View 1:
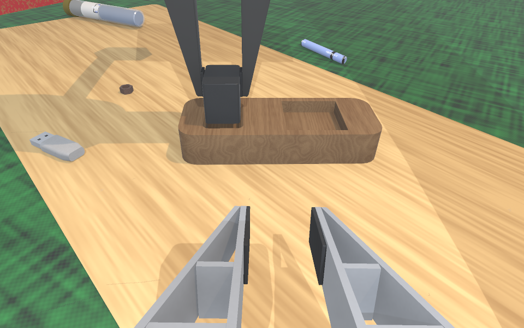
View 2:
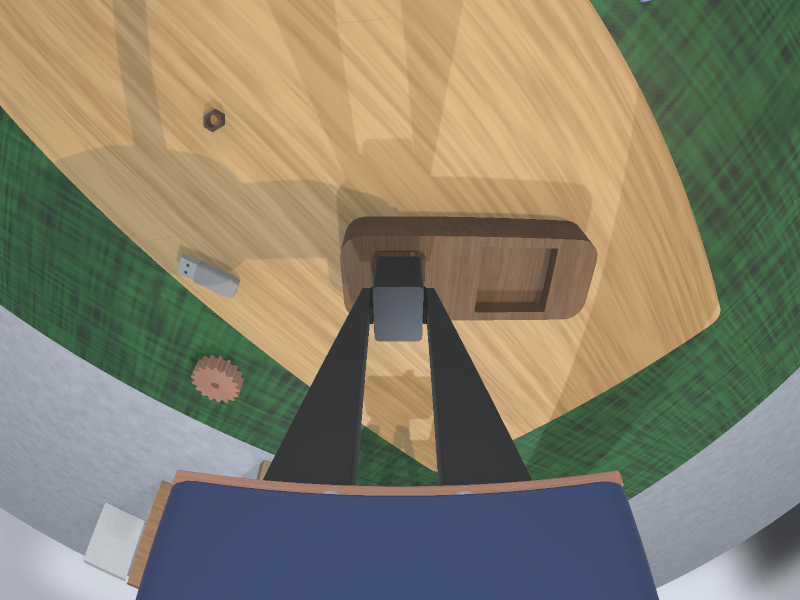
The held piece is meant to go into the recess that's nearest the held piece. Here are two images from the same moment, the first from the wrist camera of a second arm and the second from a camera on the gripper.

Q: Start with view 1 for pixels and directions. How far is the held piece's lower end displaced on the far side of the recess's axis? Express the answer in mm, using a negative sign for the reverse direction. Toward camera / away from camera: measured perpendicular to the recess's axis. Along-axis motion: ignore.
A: 0.0
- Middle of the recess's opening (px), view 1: (224, 114)
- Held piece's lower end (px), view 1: (223, 112)
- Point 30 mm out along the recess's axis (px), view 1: (221, 71)
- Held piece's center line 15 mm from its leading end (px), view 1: (222, 91)
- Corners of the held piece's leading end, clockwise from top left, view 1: (209, 101), (240, 101), (240, 123), (205, 124)
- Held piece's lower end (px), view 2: (398, 283)
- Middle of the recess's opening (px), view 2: (398, 280)
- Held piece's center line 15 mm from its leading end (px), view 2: (398, 300)
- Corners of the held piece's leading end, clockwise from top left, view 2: (375, 256), (421, 256), (420, 307), (377, 307)
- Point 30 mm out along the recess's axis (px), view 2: (398, 317)
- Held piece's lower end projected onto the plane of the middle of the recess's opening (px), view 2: (398, 280)
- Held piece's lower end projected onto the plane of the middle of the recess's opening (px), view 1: (224, 114)
